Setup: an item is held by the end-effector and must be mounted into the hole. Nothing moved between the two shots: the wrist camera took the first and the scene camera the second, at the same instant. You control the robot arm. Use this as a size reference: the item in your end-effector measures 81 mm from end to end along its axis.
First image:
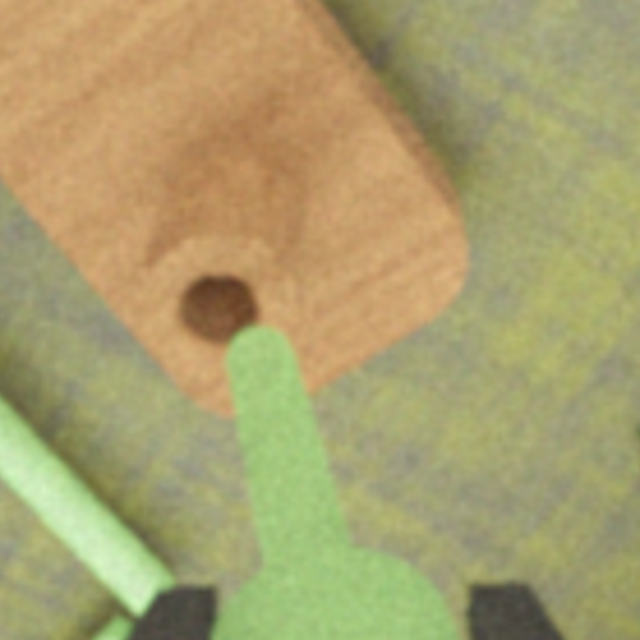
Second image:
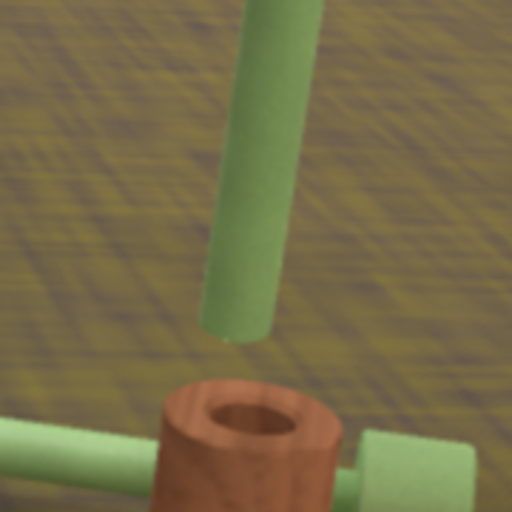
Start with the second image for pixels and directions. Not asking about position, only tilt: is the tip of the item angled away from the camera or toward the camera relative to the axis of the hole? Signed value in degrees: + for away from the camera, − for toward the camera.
10

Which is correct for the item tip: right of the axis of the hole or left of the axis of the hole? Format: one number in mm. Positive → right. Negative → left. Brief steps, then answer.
Tip at [234, 323], hole at [253, 414]
Gap along the axis ≈ 12.1 mm
Pushed straight in, it lands at [220, 424]
Its miss has a component of 30.5 px left
Scale that way ≈ 8.92 px/mm
Offset = 30.5 / 8.92 = 3.4 mm
Answer: -3.4

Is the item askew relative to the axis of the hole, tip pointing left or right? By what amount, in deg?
1 degree left

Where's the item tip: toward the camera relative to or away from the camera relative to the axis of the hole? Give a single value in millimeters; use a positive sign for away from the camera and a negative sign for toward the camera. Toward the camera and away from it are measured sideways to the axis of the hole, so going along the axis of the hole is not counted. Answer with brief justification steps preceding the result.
The second image: tip at [234, 323], hole at [253, 414]
The first image: tip at [260, 358], hole at [219, 312]
Let g be the gap along the axis, d the offset away from the second image's camera, and s the offset to the right in the second image
s ≈ -3.4 mm
In the second image it looks 9.5 mm out along the axis: 0.92 g + 0.39 d = 9.5
In the first image it looks 5.5 mm across the axis (right is positive): -0.7 d - 0.72 s = 5.5
Solving: g = 12.2 mm, d = -4.4 mm
Answer: -4.4
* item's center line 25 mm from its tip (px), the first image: [281, 447]
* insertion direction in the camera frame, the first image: [-0.01, -0.49, 0.87]
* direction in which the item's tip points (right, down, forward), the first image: [-0.14, -0.39, 0.91]
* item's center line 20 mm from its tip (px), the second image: [259, 161]
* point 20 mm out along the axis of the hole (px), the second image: [276, 248]
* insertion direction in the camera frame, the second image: [-0.12, 0.95, 0.29]
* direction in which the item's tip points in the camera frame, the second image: [-0.11, 0.89, 0.45]
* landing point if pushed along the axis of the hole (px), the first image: [263, 312]
